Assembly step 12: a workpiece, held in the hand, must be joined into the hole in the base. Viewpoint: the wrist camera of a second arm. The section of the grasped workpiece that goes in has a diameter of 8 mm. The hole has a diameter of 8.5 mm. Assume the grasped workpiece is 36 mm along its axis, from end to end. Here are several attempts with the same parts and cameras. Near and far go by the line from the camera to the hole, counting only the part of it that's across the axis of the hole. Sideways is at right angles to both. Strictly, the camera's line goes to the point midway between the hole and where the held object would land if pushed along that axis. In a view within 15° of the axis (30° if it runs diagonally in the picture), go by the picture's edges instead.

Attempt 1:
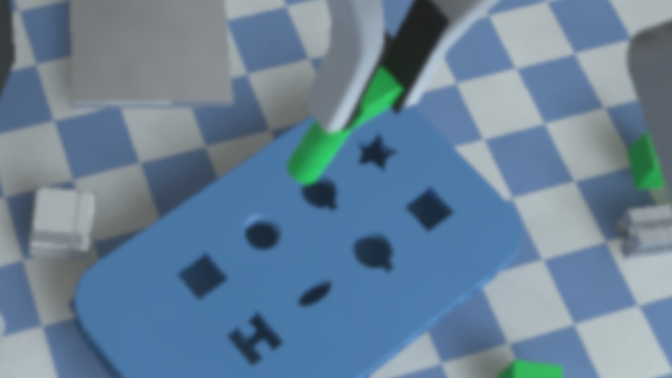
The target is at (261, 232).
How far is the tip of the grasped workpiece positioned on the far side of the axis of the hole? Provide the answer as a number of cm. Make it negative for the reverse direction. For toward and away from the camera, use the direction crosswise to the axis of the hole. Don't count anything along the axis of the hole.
0.39
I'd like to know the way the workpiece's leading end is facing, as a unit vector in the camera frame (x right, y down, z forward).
[-0.23, 0.48, 0.85]
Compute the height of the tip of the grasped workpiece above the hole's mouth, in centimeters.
3.03 cm

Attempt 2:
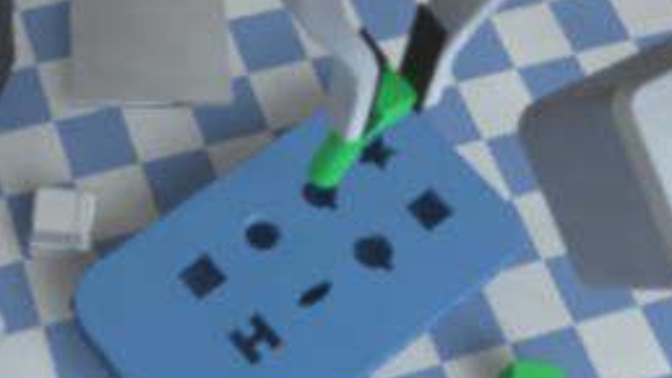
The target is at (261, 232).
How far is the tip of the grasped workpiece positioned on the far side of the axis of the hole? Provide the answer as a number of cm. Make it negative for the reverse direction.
1.08
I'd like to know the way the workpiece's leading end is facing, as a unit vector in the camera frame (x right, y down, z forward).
[-0.23, 0.49, 0.84]
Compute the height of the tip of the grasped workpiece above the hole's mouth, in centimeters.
1.99 cm

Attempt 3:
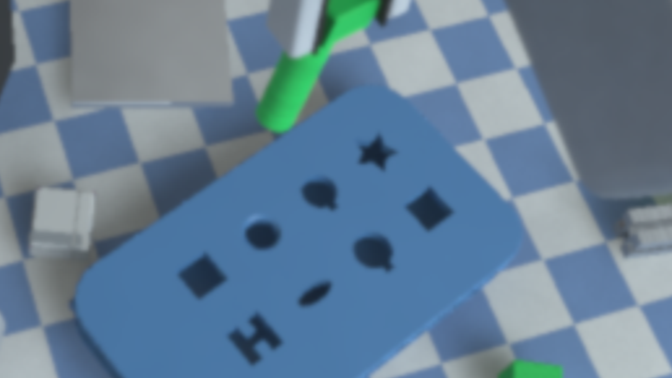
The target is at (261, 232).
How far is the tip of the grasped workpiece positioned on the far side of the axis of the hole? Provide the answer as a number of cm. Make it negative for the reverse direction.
-0.73
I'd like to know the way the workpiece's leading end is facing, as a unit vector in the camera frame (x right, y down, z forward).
[-0.21, 0.55, 0.81]
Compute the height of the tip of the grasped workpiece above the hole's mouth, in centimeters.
6.63 cm

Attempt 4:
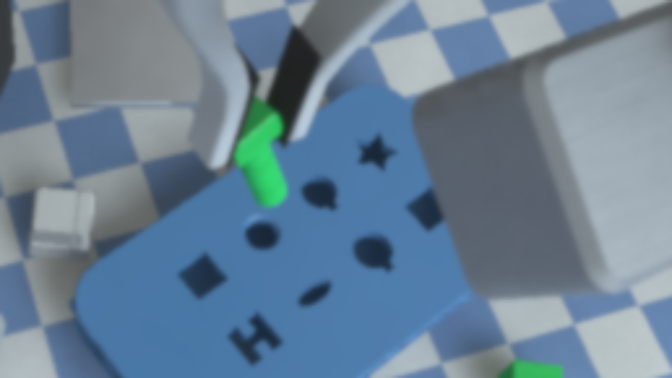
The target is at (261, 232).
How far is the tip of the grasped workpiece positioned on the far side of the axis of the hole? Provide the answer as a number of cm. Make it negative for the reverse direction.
-0.33
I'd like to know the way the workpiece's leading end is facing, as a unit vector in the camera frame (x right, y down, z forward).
[0.30, 0.41, 0.86]
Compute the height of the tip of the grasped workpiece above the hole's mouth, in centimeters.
2.82 cm

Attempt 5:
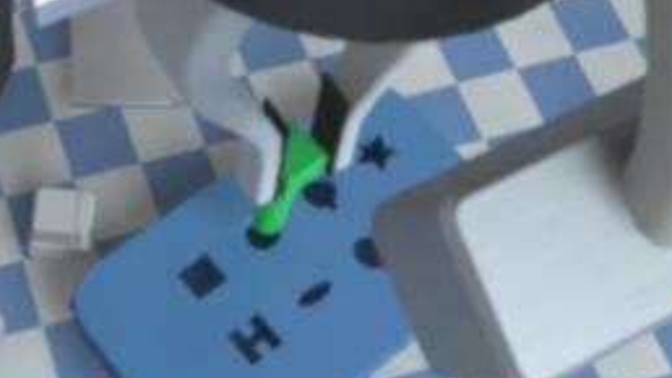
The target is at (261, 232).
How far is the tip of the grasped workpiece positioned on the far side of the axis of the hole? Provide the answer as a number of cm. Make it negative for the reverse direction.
0.00
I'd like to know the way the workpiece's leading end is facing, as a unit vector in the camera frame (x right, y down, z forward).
[-0.04, 0.41, 0.91]
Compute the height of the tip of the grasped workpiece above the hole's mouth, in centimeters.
0.79 cm

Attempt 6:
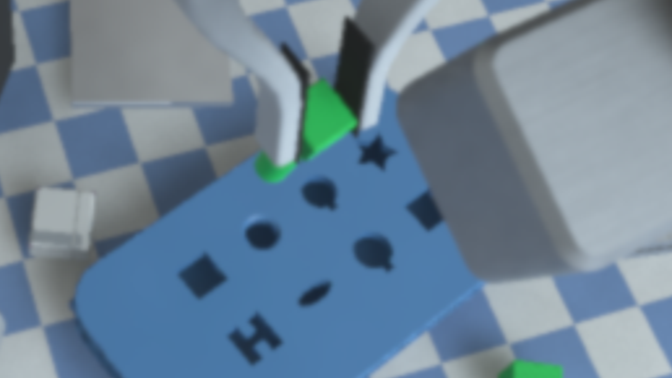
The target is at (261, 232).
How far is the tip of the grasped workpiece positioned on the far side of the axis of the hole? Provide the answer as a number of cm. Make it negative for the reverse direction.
0.32
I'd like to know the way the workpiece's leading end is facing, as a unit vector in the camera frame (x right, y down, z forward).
[-0.16, 0.25, 0.95]
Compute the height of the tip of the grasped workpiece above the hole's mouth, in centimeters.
2.78 cm

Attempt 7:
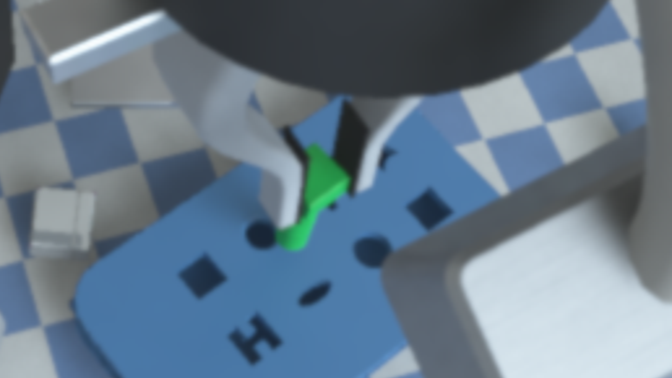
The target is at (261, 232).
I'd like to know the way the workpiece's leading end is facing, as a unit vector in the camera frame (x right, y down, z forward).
[0.00, 0.40, 0.92]
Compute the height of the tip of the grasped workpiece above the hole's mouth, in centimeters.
0.37 cm

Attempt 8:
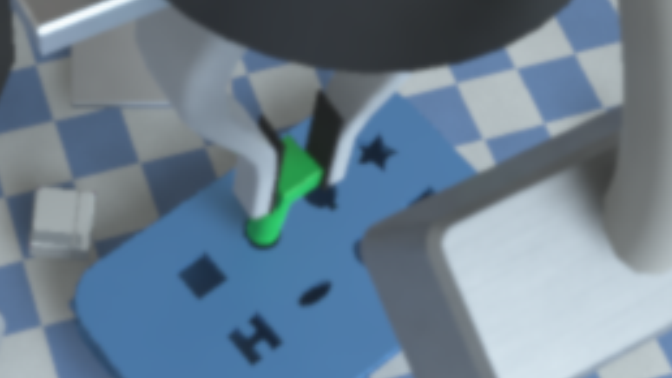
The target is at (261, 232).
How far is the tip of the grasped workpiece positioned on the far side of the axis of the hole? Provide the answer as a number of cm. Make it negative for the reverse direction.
0.00
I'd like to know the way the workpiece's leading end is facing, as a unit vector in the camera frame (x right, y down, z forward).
[-0.04, 0.41, 0.91]
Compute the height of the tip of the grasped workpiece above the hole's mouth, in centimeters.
0.09 cm
